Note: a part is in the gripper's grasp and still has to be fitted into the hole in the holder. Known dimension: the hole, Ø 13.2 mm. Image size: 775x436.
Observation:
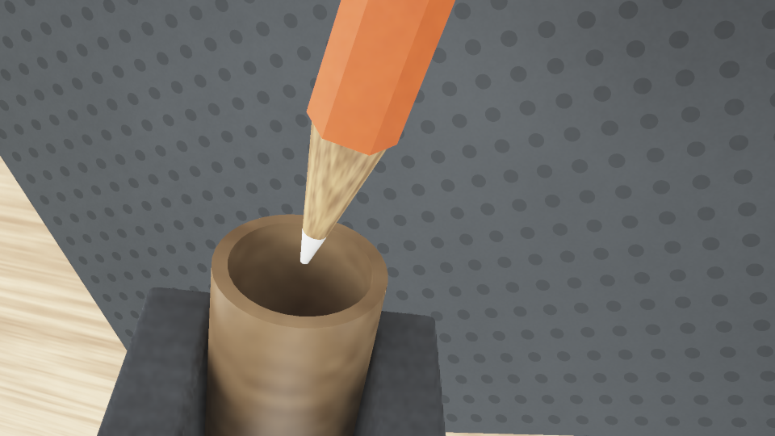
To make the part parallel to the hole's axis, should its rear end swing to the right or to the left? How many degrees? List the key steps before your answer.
Leading end at [304, 261]
20 mm back along its center line: [377, 56]
If it were straight, that would be at [333, 45]
The difference has a component of 45.0 px to the right
At about 13.92 px/mm, that's 45.0 / 13.92 = 3.2 mm
Its rear end leans asin(3.2 / 20) = 9° that way, so its leading end points to the left
So: 9° left
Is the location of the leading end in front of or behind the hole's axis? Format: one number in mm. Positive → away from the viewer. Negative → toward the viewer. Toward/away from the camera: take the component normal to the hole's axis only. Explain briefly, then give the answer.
Leading end at [304, 261], hole at [301, 265]
Gap along the axis ≈ 1.9 mm
Pushed straight in, it lands at [302, 277]
Its miss has a component of 11.6 px toward the viewer
Scale that way ≈ 7.13 px/mm
Offset = 11.6 / 7.13 = 1.6 mm
So: -1.6
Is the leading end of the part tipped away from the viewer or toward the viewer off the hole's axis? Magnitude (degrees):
0°
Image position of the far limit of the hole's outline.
[307, 223]
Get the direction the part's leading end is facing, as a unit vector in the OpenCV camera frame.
[-0.33, 0.77, 0.54]
